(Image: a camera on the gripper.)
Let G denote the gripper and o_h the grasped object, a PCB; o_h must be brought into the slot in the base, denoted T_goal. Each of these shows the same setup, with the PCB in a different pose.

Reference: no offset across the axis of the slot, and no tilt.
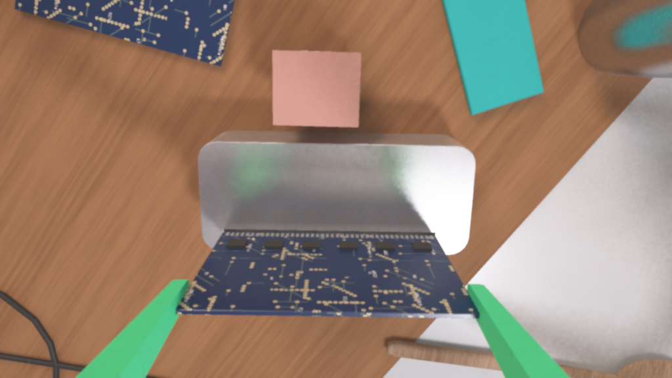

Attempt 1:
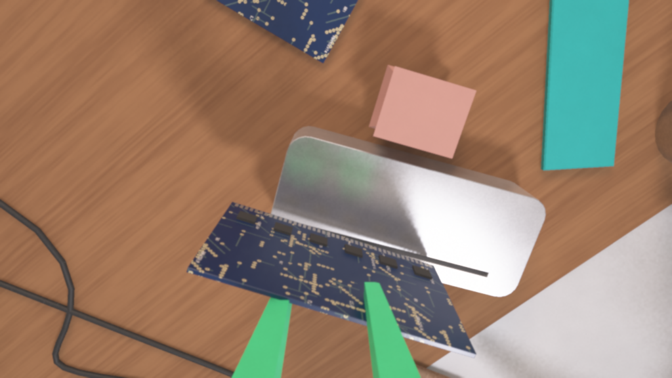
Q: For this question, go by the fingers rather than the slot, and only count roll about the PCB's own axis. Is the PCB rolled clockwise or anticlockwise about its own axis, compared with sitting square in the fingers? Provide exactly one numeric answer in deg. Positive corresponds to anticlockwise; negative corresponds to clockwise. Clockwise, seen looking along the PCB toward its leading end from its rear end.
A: -18
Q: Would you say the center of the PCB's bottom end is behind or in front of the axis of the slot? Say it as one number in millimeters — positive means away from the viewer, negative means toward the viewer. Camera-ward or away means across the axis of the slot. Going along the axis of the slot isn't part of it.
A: -12.1
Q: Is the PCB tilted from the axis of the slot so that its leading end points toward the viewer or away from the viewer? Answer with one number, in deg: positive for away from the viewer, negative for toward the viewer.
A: 0
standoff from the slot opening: 4.9 mm

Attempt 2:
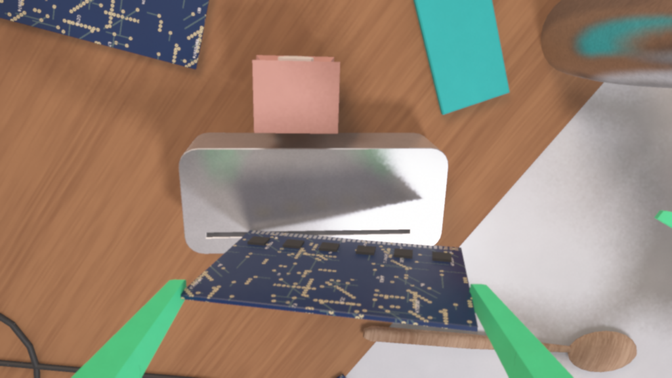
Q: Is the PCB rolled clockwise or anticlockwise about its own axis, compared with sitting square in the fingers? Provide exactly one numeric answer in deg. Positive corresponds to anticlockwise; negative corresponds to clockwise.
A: 0
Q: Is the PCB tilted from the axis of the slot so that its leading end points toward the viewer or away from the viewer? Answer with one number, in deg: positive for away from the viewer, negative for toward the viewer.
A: 9
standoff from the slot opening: 12.0 mm

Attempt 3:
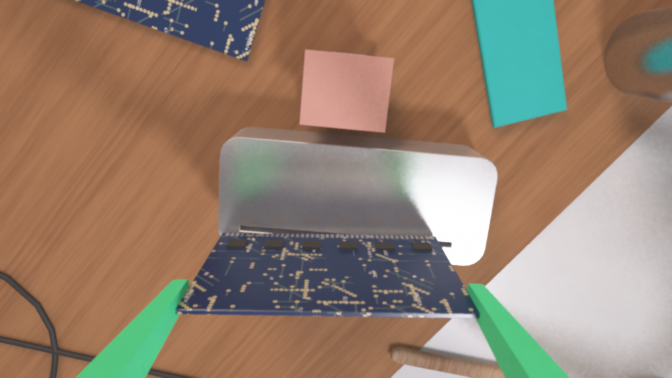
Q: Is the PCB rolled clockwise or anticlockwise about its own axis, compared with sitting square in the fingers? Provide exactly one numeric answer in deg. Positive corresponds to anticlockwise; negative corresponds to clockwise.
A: 0
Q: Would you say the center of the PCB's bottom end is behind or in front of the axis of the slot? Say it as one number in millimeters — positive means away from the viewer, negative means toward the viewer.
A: -1.0
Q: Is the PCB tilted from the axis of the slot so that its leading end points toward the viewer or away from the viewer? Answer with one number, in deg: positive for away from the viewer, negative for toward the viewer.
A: 0
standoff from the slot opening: 1.2 mm

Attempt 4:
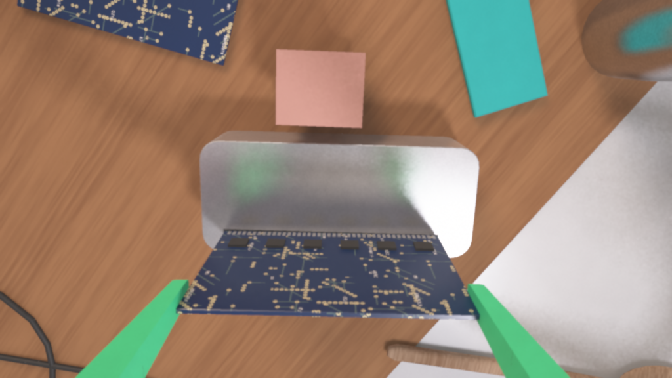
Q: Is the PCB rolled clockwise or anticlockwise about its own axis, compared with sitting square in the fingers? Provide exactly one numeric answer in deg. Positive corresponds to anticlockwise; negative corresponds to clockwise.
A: 0
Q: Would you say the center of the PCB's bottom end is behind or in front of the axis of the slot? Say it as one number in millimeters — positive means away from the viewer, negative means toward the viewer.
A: -0.3
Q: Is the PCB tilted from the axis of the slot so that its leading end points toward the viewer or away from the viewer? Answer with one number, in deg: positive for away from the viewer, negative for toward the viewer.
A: -1
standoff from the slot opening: 0.7 mm

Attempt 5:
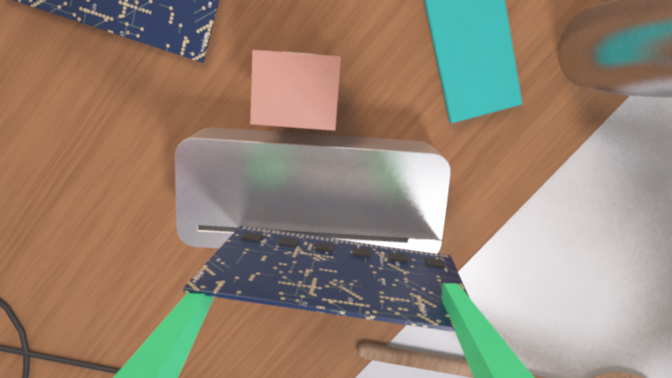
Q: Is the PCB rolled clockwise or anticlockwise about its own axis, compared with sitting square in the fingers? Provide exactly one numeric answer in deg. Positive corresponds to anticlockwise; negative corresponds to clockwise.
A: -6
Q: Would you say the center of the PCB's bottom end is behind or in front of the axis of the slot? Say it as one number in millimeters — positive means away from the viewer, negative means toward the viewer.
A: 1.0
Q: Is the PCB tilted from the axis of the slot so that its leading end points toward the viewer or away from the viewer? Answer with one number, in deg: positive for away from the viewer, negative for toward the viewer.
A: 3
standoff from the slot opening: 3.8 mm

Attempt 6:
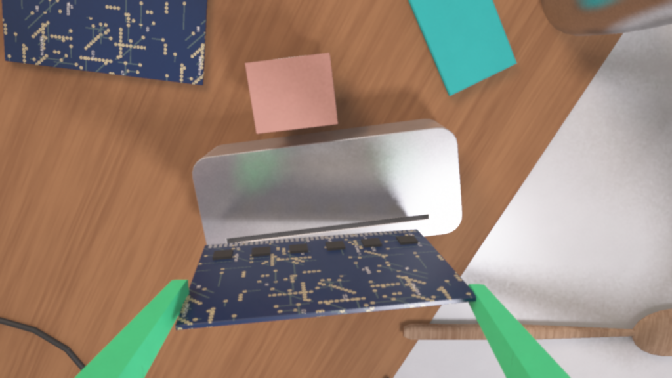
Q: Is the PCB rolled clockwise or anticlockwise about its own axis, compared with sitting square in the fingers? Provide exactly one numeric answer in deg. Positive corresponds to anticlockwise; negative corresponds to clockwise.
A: 3
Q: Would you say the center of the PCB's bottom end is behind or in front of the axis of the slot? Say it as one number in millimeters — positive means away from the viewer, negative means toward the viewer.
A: 0.5
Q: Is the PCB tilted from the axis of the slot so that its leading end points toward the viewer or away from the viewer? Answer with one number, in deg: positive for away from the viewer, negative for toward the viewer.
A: 2
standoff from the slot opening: 10.5 mm
